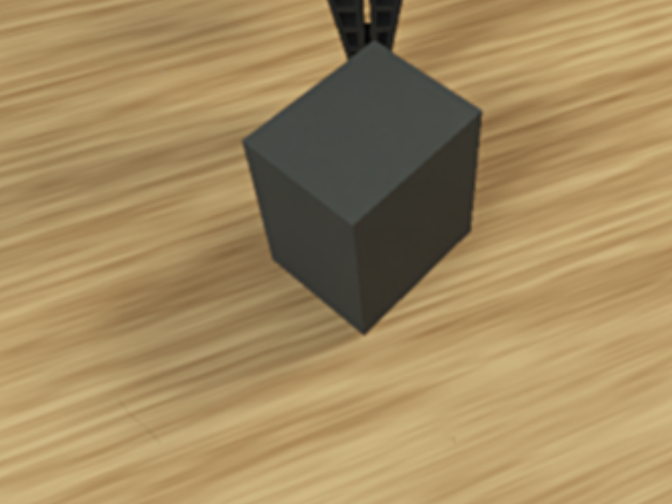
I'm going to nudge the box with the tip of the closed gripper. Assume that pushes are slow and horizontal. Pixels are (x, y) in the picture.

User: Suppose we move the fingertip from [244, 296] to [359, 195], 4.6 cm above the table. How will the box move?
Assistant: It slides along with almost no turn.
